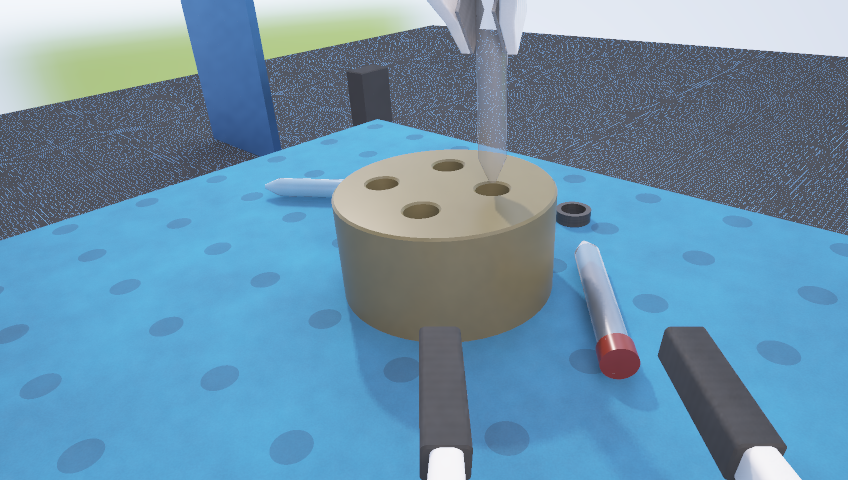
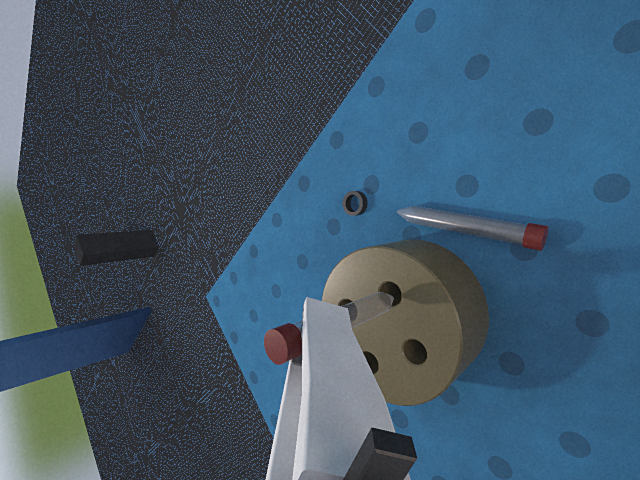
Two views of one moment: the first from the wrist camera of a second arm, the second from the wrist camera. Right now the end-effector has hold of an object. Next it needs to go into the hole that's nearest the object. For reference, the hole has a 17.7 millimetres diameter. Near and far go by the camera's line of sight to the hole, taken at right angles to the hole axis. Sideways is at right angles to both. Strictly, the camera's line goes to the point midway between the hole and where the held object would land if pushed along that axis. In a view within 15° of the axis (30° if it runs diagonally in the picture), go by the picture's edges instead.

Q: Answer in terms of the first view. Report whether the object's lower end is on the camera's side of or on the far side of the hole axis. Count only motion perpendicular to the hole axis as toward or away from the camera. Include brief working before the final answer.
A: The first view: tip at [492, 181], hole at [492, 188]
The second view: tip at [391, 298], hole at [389, 294]
Let g be the gap along the axis, d the offset away from the first view's camera, and s the offset to the right in the first view
s ≈ 0.1 mm
In the first view it looks 3.4 mm out along the axis: 0.92 g + 0.4 d = 3.4
In the second view it looks 2.8 mm across the axis (down is positive): -0.6 d - 0.8 s = 2.8
Solving: g = 5.8 mm, d = -4.8 mm
So: camera's side
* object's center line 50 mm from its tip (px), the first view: [491, 81]
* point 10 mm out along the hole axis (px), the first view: [492, 170]
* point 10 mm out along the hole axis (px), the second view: [382, 297]
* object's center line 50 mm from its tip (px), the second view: [348, 316]
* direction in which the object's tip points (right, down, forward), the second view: [0.66, -0.09, 0.75]
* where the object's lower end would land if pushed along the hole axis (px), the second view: [395, 296]
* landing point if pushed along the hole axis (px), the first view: [492, 191]

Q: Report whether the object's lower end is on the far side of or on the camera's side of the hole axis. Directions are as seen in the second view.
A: camera's side

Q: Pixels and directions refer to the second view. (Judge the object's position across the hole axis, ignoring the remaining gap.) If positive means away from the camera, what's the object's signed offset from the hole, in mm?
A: -3.8 mm
